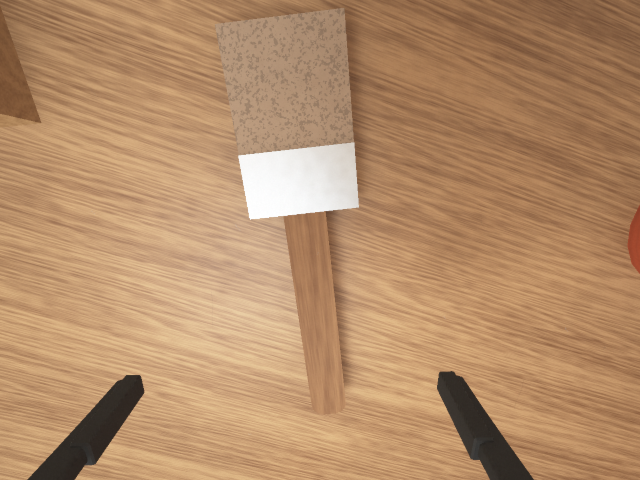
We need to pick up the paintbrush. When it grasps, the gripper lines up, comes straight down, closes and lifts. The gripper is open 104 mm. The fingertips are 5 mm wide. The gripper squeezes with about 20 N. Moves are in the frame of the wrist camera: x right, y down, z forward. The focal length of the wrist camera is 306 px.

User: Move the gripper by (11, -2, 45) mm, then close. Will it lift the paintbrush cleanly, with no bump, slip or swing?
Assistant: Yes.

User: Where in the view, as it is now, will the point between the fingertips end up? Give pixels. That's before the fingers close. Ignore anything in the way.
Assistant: (322, 336)

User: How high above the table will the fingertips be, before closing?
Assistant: 7 mm
